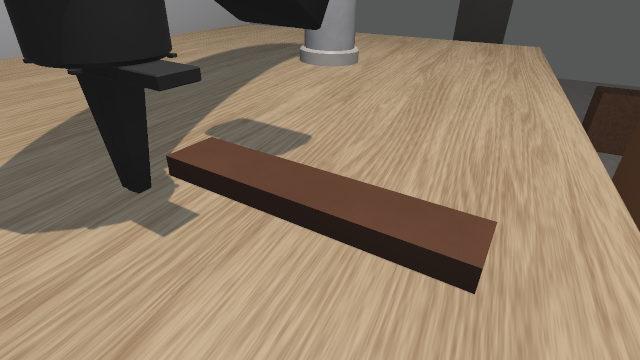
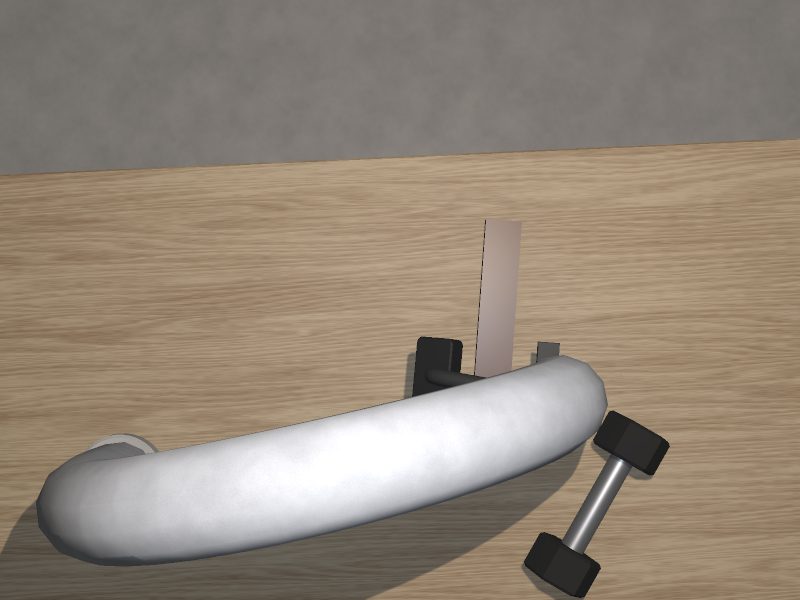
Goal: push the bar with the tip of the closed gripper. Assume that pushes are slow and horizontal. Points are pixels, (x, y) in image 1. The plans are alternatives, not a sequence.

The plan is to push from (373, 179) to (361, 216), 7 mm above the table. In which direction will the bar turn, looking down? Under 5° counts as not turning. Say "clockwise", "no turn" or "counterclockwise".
clockwise

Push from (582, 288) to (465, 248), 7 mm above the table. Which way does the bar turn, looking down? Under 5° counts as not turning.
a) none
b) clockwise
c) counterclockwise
a

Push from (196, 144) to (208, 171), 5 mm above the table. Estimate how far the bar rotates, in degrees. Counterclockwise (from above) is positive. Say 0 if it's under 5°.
8

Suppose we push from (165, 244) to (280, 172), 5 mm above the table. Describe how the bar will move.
It slides, and turns clockwise by about 20° (seen from above).

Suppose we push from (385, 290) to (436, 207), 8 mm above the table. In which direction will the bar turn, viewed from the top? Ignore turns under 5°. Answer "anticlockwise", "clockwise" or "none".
anticlockwise

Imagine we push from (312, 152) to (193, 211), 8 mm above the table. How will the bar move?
It slides, and turns counterclockwise by about 40° (seen from above).
